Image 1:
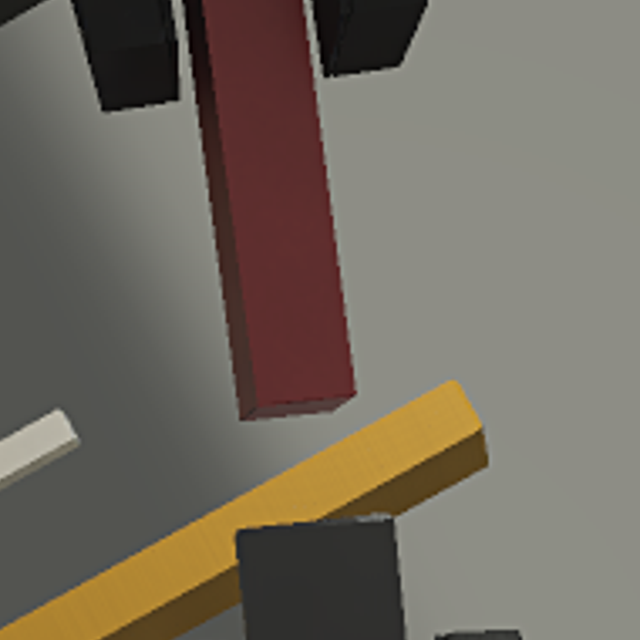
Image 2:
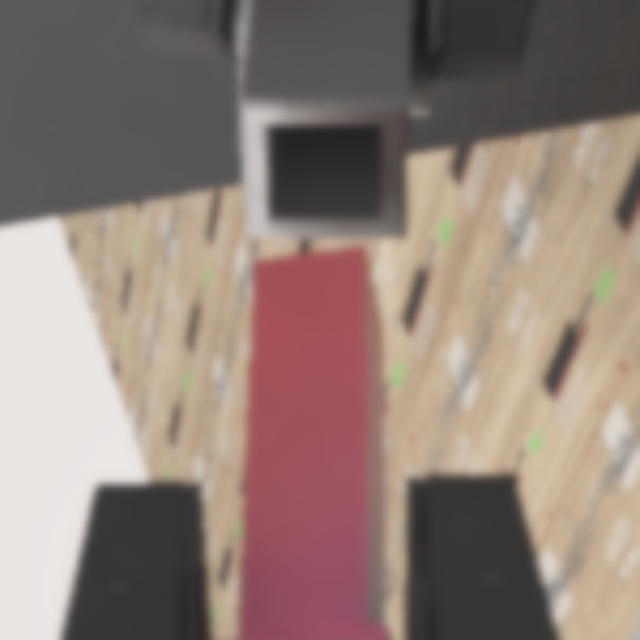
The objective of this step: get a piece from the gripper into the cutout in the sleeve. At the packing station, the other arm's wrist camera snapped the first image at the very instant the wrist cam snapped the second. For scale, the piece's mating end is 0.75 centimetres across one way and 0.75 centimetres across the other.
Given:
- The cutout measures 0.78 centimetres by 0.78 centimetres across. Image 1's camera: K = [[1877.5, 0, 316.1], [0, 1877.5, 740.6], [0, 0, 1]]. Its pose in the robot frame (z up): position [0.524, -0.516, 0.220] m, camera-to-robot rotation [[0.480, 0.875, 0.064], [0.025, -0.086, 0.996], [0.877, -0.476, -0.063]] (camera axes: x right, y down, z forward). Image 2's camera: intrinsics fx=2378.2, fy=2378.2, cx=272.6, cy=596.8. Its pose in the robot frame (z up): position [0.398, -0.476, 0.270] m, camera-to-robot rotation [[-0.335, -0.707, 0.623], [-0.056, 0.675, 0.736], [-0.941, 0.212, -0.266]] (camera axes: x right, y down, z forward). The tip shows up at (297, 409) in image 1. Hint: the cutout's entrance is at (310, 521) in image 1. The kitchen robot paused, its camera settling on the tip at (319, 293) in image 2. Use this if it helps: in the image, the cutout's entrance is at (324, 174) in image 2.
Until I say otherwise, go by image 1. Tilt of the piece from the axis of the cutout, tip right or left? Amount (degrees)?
right, 2 deg
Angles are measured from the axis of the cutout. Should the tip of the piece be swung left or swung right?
It should be swung left.
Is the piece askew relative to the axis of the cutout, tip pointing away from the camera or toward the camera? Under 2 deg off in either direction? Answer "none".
toward
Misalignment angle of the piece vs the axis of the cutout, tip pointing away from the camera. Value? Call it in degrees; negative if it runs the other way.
-4
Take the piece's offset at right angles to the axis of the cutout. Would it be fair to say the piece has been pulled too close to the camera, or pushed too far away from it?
pushed
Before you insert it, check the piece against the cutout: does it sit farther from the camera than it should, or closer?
Farther
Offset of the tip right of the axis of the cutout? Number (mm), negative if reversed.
0
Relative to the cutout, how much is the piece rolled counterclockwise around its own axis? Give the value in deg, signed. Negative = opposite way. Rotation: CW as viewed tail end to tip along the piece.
9
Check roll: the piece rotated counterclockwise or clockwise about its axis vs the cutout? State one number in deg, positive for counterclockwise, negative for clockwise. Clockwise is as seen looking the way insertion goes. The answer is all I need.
9
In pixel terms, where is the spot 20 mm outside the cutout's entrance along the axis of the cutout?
(281, 245)
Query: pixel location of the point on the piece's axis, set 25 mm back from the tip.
(251, 74)
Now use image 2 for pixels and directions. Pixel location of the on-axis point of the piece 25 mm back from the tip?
(314, 577)
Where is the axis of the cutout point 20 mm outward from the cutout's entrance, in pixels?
(313, 362)
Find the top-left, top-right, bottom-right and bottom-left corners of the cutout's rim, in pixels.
(266, 125), (382, 126), (382, 221), (269, 220)
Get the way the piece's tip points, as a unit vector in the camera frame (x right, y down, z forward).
[0.02, -0.76, 0.65]
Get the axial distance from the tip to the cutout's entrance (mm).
8 mm
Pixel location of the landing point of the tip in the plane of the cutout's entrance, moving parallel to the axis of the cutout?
(323, 217)
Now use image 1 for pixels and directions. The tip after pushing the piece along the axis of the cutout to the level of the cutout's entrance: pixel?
(309, 521)
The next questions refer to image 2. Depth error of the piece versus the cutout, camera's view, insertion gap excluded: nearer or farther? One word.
farther
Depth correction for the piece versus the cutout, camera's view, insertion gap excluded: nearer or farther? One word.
nearer
